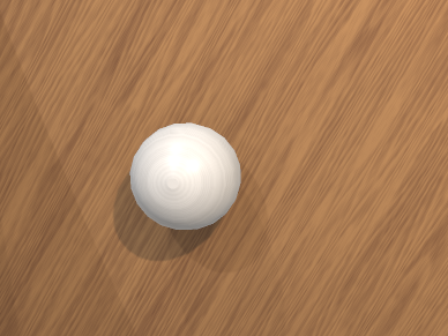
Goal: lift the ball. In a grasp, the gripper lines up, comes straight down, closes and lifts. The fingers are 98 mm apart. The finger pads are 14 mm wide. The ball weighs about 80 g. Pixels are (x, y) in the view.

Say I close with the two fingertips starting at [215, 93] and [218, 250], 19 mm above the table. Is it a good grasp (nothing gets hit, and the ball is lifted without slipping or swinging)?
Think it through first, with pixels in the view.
Way in: clear.
The fingers overlap it by 44 mm from their tips.
Width at the pads: 60 mm
Once gripped, the pads press on it about 20° from head-on.
Weight: about 80 g
Center of mass: [186, 176], 15 mm horizontally from the middle of where it's gripped
The pads can hold that.
Answer: Yes.
